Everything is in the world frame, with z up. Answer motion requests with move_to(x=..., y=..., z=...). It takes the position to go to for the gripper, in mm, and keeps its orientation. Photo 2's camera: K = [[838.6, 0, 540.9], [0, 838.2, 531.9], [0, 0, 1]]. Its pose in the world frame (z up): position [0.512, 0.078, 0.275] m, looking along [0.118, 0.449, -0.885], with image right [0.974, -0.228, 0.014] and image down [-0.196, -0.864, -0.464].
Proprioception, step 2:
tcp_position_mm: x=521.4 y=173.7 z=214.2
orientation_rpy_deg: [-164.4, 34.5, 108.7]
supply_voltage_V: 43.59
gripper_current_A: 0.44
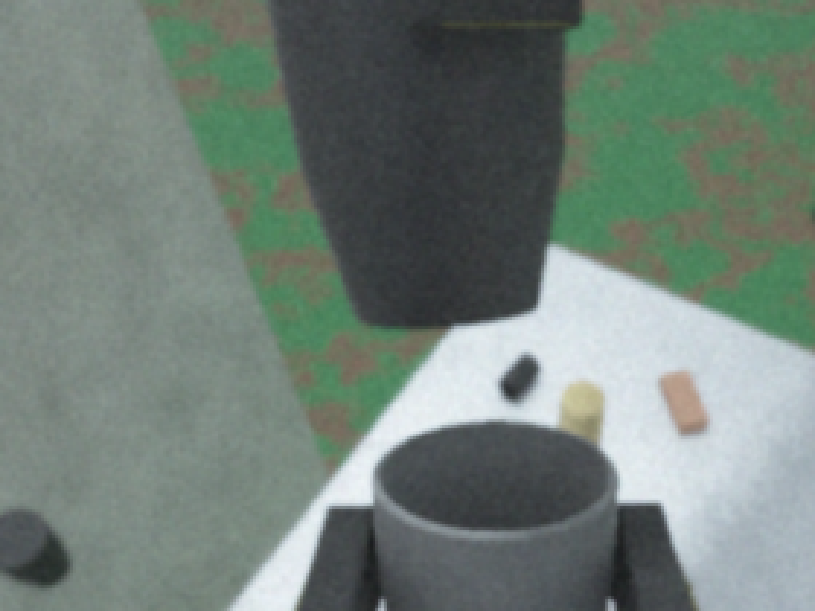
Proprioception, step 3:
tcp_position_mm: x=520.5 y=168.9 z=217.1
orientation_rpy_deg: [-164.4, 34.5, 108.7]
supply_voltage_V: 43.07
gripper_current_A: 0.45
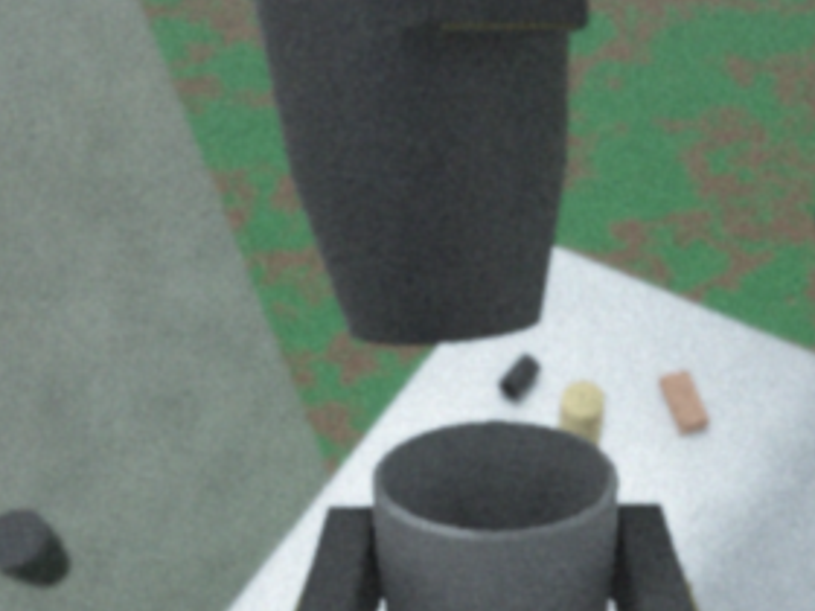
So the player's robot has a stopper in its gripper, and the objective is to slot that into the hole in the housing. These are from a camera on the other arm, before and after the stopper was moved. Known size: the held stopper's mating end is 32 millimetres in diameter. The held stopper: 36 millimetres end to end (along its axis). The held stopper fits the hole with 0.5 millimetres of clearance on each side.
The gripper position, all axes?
x=520.5 y=168.9 z=217.1

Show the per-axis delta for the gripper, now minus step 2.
x=-0.9 y=-4.8 z=2.9

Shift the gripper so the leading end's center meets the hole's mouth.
move_to(x=524.2, y=159.5, z=195.9)

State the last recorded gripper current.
0.45 A
